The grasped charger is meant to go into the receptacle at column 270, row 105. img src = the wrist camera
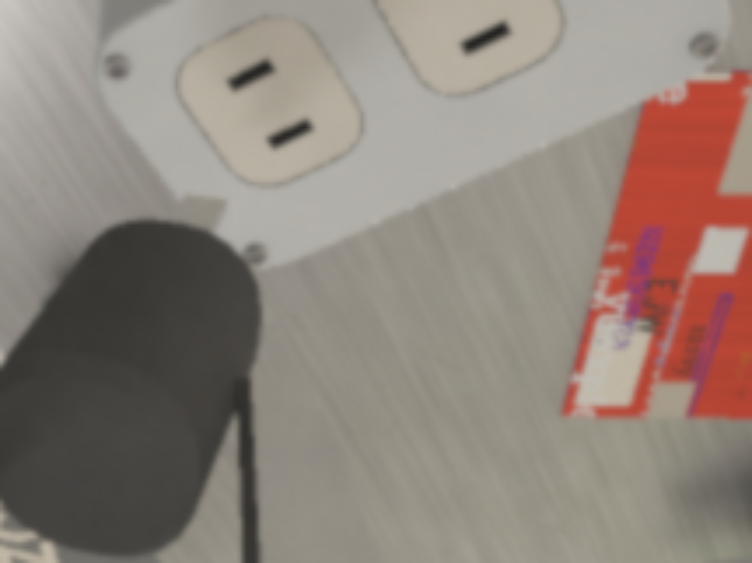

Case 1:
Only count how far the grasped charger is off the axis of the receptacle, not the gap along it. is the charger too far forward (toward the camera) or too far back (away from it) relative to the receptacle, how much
too far back, 7 mm
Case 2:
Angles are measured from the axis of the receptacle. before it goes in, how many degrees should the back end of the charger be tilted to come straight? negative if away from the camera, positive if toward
-12.9°
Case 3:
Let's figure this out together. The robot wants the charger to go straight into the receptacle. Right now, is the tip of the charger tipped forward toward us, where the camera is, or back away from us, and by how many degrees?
Back away from us, 12.9 degrees.
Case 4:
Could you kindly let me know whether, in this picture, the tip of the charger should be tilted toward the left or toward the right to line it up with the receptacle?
The tip should be tilted toward the left.
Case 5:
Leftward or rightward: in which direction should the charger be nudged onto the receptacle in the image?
Rightward
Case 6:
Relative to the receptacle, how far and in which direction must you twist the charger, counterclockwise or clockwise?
Twist it 30.3° counterclockwise.
